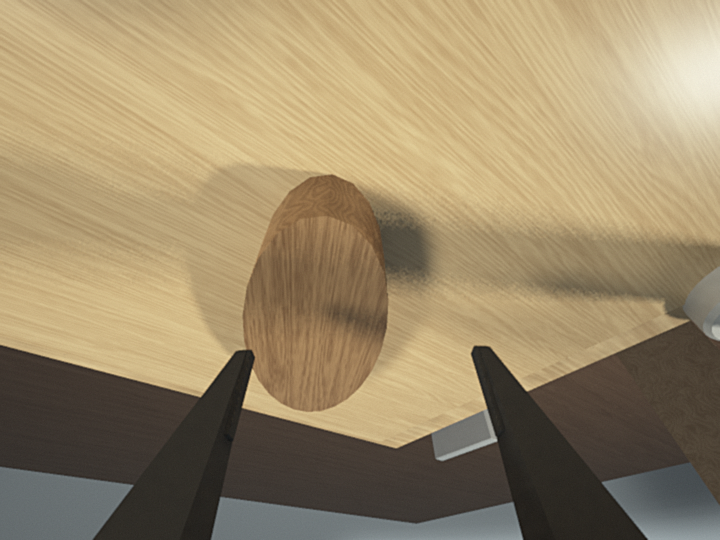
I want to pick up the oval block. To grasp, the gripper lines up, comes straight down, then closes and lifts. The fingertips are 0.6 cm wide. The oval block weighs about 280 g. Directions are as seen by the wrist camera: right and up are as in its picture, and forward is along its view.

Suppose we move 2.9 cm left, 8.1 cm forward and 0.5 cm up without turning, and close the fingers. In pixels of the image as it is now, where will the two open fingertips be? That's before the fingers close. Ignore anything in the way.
[250, 314] and [385, 312]

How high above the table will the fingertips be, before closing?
1.2 cm

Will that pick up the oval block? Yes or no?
Yes

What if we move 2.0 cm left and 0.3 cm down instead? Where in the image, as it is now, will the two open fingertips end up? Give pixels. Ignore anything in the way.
[207, 358] and [424, 355]

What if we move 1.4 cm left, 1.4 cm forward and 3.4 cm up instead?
[233, 272] and [429, 268]

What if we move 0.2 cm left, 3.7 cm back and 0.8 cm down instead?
[206, 409] and [506, 404]

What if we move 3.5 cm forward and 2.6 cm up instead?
[276, 286] and [448, 283]

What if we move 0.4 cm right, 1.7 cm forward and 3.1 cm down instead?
[273, 409] and [466, 406]
